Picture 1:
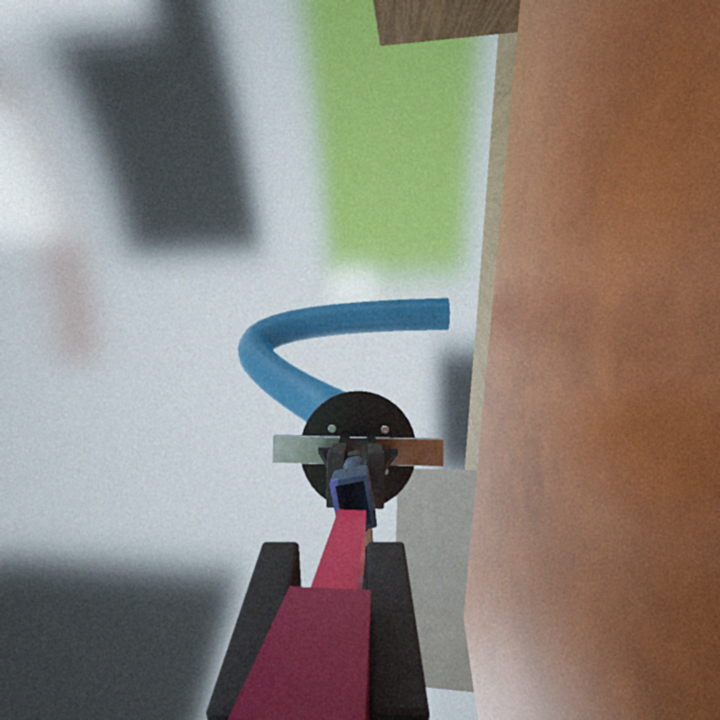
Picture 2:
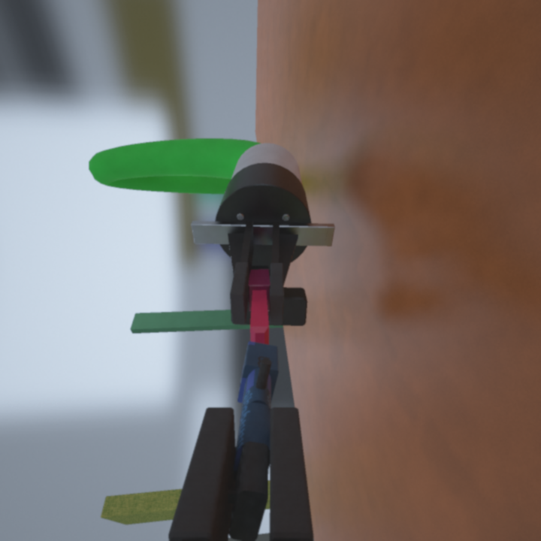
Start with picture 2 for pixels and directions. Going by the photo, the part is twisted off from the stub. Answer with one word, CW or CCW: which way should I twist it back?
CCW

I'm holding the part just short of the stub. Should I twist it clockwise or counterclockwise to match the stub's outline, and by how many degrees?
Counterclockwise, 12 degrees.

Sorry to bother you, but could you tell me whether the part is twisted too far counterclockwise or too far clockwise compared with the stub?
Clockwise

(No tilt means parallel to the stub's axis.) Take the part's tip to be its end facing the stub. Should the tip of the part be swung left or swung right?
It should be swung left.

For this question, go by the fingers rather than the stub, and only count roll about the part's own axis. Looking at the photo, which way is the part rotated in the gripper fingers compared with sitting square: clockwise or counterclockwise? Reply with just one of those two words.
clockwise

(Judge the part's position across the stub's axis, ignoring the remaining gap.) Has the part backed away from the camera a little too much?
Yes
